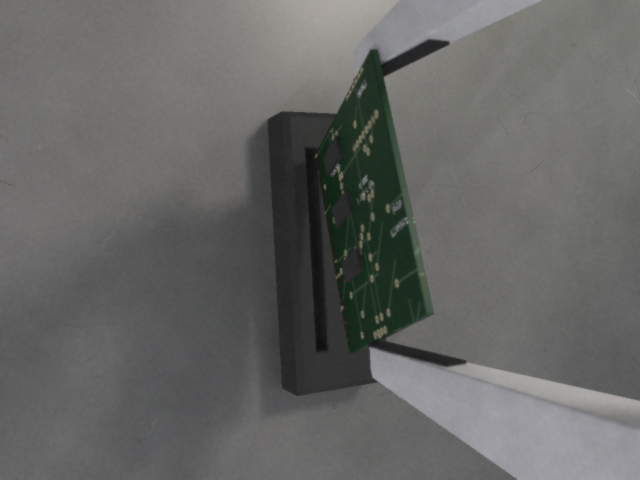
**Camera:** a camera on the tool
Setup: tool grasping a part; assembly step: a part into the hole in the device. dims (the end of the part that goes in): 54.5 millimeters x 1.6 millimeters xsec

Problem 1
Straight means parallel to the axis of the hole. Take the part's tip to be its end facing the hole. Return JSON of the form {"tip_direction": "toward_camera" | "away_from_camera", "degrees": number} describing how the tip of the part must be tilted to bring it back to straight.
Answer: {"tip_direction": "toward_camera", "degrees": 11}
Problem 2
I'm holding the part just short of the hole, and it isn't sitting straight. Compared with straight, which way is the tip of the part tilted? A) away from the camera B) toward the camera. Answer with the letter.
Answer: A
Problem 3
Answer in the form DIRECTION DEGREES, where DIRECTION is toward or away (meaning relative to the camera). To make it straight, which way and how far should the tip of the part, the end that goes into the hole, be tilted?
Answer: toward 11
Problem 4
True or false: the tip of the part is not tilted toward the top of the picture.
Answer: True
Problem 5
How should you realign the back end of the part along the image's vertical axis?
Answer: Tilt it down
